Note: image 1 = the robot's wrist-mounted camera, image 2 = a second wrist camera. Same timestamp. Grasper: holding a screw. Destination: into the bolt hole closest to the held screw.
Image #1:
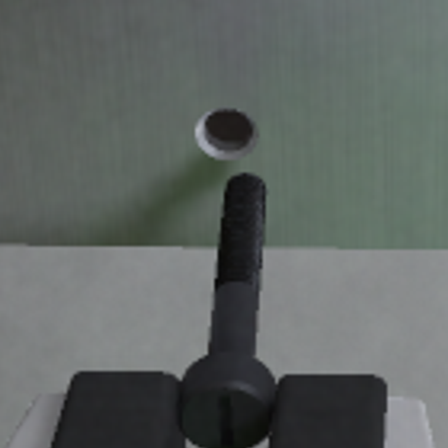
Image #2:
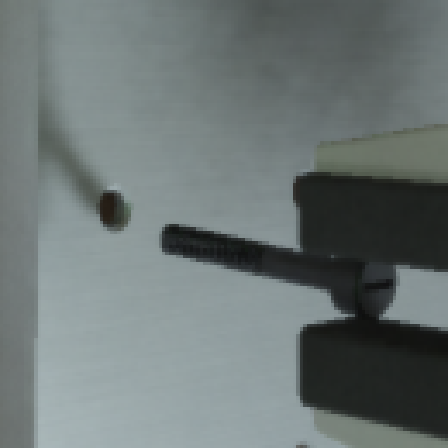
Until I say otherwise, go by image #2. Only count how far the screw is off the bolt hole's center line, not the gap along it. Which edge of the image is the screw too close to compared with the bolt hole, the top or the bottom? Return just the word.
bottom
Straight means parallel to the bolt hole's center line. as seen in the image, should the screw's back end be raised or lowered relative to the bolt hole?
it should be raised.
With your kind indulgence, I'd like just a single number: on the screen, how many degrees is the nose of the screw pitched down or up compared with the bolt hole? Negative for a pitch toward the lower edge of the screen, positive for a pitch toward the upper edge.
+3°
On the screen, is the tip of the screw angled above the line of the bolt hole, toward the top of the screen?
Yes
